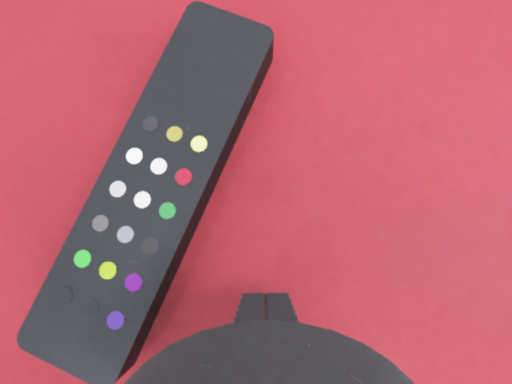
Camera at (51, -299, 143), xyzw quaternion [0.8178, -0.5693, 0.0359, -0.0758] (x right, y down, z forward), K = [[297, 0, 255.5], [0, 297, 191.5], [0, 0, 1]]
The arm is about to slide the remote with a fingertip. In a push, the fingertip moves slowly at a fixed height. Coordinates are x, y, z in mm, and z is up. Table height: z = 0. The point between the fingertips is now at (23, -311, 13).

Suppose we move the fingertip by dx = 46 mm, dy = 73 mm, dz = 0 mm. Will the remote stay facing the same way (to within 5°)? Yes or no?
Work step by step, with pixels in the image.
The push goes from (265, 317) to (149, 158).
In the image, it goes mostly up.
The center of mass is at (161, 178).
The push's line passes through the center of mass.
Pushing up, through the center of mass, slides it with almost no turn.
Answer: Yes
